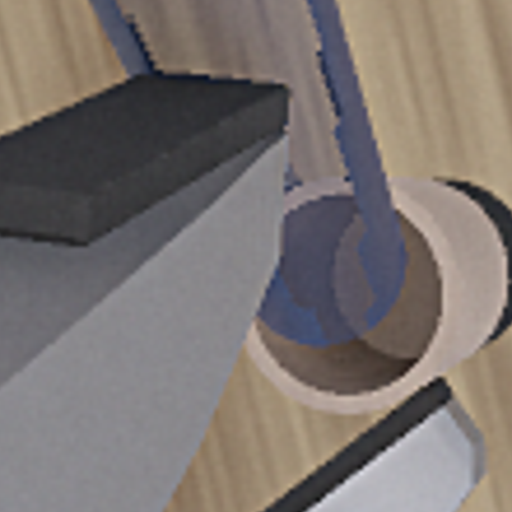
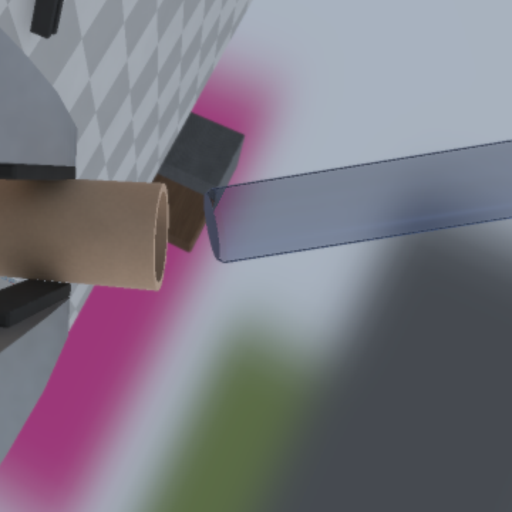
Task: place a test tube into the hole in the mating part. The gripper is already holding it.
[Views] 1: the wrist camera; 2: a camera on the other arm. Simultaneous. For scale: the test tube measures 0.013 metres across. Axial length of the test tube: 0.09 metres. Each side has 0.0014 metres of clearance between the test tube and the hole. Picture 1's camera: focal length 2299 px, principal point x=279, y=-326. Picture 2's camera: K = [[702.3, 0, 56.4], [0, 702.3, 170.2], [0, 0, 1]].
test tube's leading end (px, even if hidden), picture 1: x=323, y=264
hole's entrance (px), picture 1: x=345, y=293
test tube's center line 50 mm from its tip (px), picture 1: x=229, y=29
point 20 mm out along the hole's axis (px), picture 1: x=301, y=305
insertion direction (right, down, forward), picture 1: [0.19, 0.21, 0.96]
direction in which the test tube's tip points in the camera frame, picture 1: [0.13, 0.50, 0.86]
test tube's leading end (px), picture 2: x=211, y=226
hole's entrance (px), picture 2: x=161, y=236
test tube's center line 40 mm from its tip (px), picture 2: x=447, y=189
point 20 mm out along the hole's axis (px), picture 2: x=282, y=245
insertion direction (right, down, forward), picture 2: [-0.96, -0.04, 0.28]
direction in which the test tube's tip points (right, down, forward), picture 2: [-0.99, 0.16, 0.05]
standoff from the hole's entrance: 8.3 mm
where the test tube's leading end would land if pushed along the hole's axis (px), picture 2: x=162, y=223
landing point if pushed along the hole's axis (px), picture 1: x=341, y=261
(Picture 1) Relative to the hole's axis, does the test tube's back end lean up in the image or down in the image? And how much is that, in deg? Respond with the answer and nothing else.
up, 17°
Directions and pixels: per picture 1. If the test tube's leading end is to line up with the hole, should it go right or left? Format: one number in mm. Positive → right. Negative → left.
0.4
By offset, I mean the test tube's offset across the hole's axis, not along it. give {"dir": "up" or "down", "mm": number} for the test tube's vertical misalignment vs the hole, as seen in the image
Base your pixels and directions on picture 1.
{"dir": "up", "mm": 2.5}
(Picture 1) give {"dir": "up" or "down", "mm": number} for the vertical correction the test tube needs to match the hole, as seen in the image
{"dir": "down", "mm": 2.5}
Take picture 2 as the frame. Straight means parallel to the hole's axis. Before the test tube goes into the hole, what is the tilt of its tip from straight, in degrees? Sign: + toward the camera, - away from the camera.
+12°
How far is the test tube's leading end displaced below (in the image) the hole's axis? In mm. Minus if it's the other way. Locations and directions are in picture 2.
-2.3
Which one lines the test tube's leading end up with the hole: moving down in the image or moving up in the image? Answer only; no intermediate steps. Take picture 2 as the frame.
down
